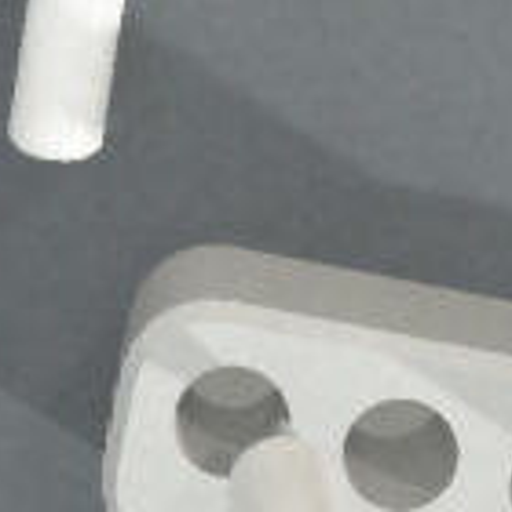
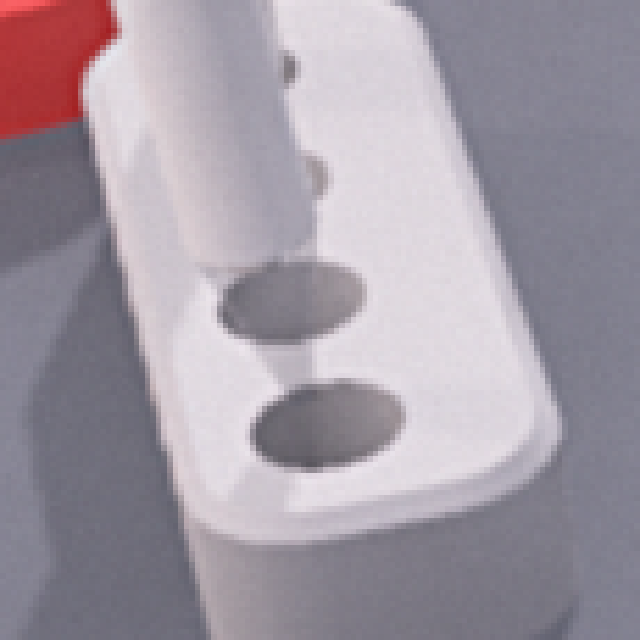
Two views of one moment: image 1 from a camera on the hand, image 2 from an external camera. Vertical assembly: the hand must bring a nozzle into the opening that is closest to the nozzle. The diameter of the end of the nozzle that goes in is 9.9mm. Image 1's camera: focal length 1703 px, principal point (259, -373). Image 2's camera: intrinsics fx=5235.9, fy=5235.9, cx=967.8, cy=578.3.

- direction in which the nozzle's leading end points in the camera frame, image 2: [0.16, 0.80, 0.58]
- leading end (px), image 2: (301, 400)
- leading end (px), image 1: (268, 417)
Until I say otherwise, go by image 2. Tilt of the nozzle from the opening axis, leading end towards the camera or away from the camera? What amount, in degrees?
towards, 2°
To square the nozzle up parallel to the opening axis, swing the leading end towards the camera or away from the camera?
away
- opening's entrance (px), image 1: (232, 422)
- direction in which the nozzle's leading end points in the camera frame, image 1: [-0.07, 0.02, 1.00]
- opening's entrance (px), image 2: (327, 425)
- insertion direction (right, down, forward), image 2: [0.08, 0.79, 0.60]
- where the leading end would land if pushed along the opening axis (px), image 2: (301, 403)
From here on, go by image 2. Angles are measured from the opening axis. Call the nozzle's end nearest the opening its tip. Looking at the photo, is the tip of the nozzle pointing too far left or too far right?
It's pointing too far right.
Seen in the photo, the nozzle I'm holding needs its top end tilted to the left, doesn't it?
No
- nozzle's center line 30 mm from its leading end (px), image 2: (211, 84)
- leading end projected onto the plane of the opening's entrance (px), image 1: (268, 415)
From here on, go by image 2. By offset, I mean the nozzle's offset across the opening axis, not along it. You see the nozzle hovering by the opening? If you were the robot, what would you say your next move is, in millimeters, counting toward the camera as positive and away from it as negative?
+3.7 mm
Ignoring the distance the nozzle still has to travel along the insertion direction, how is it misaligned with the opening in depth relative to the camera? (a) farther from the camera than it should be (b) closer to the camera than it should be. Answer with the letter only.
a
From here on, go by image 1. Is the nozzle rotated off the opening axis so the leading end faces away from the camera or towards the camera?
away
